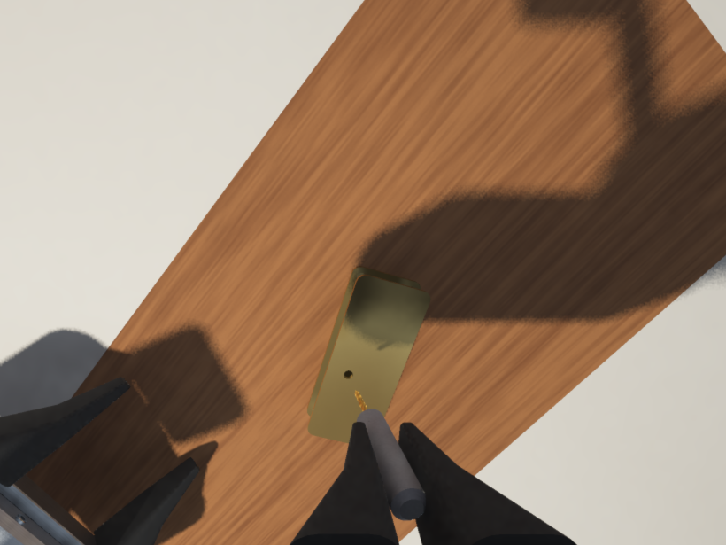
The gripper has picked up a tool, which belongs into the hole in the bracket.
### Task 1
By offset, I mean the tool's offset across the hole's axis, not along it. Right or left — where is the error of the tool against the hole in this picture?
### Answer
Right
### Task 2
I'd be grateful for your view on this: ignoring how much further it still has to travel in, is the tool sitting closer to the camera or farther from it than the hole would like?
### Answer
closer
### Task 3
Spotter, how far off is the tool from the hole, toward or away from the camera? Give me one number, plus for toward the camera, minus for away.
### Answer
+7.4 mm
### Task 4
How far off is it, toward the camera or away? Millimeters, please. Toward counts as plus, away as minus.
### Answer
+7.4 mm
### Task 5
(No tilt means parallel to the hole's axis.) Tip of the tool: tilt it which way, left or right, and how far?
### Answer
5° to the right
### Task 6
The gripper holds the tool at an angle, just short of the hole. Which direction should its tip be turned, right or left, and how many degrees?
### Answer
Right, 5 degrees
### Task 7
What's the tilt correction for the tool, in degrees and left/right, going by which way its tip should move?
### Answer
5° right
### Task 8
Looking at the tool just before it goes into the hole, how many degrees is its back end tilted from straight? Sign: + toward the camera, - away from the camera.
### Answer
+3°
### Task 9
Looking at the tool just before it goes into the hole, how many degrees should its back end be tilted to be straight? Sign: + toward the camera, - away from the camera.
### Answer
-3°
